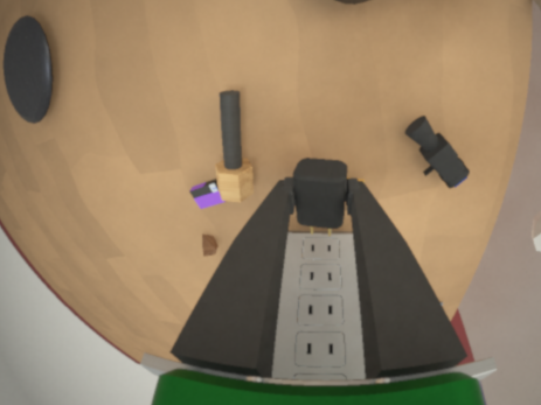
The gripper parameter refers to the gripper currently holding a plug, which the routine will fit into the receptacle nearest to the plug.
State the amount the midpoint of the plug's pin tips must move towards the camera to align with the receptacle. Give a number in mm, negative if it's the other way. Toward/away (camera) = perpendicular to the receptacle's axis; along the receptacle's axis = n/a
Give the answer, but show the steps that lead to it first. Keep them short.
Leading end at (321, 232), receptacle at (321, 248)
Gap along the axis ≈ 20.8 mm
Pushed straight in, it lands at (321, 251)
Its miss has a component of 3.8 px towards the camera
Scale that way ≈ 0.94 px/mm
Offset = 3.8 / 0.94 = 4.0 mm
=> -4.0
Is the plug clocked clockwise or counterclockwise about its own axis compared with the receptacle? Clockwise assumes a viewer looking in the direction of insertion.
clockwise
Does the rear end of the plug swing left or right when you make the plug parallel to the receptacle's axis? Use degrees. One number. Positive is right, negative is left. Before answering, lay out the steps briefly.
Leading end at (321, 232)
50 mm back along its center line: (320, 174)
If it were straight, that would be at (322, 172)
The difference has a component of 1.7 px left
At about 1.67 px/mm, that's 1.7 / 1.67 = 1.0 mm
Its rear end leans asin(1.0 / 50) = 1° that way, so its leading end points right
=> 1
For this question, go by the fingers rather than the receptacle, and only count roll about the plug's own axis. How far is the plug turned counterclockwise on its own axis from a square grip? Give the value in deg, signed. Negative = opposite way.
-9
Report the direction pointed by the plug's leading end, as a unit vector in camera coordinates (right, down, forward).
[0.00, 0.80, 0.60]
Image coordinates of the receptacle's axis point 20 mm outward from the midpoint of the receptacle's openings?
(321, 229)
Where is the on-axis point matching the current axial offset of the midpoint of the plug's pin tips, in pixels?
(321, 228)
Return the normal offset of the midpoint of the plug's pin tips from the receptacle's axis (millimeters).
4.0
